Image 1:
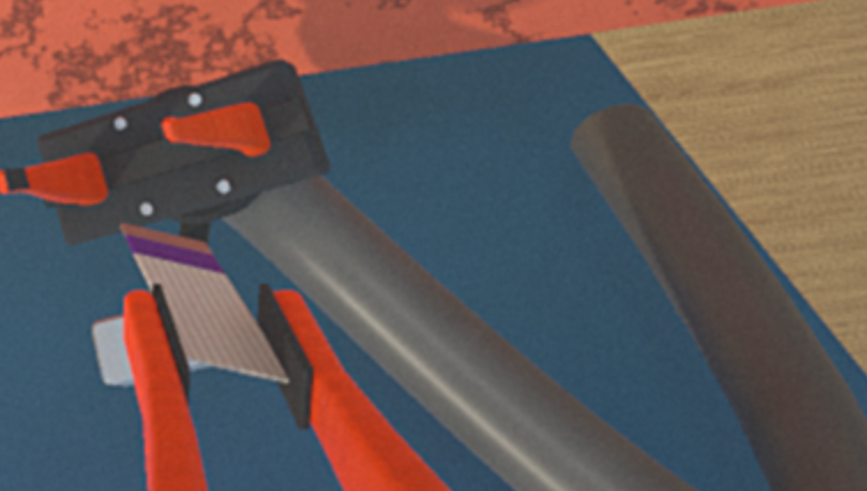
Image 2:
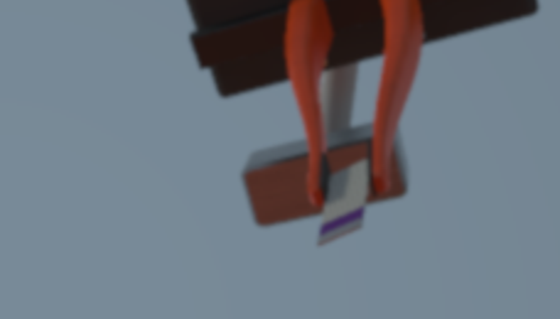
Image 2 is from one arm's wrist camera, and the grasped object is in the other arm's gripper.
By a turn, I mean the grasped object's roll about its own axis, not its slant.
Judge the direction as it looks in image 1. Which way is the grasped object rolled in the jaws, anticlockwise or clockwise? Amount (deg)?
15 degrees clockwise
